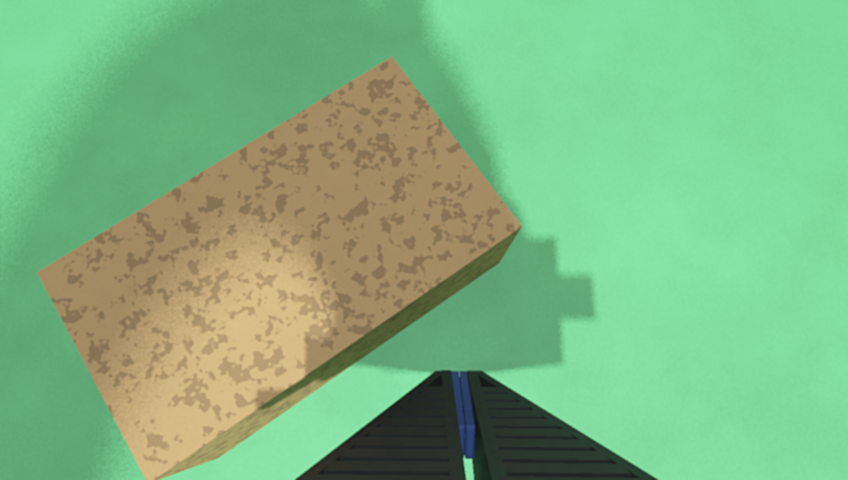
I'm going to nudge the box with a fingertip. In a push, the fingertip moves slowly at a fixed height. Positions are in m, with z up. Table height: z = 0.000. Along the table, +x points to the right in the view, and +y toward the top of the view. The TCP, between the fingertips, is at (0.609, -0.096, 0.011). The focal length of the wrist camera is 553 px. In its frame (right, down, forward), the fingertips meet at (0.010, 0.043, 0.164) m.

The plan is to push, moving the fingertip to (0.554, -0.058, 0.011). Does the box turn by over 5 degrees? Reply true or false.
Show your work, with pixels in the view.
The push goes from (458, 384) to (281, 257).
In the view, it goes mostly left.
The center of mass is at (301, 267). Projected to the push's height, it's at (308, 274).
The push's line passes through the center of mass.
Pushing left, through the center of mass, slides it with almost no turn.
Answer: false

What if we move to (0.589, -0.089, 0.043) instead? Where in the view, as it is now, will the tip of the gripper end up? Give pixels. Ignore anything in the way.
(386, 355)
